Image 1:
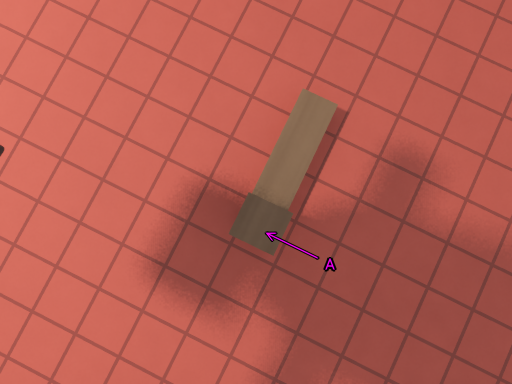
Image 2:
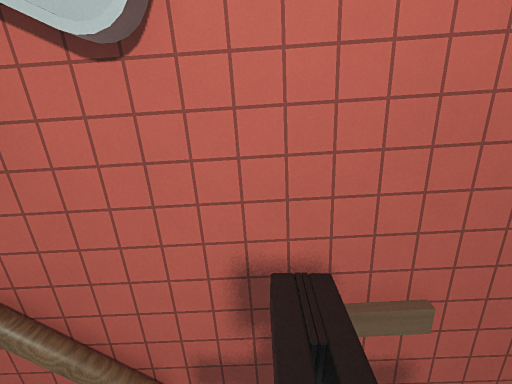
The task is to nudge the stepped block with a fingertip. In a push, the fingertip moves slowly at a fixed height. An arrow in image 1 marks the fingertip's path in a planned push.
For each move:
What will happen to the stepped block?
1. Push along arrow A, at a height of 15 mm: It slides, and turns clockwise by about 15° (seen from above).
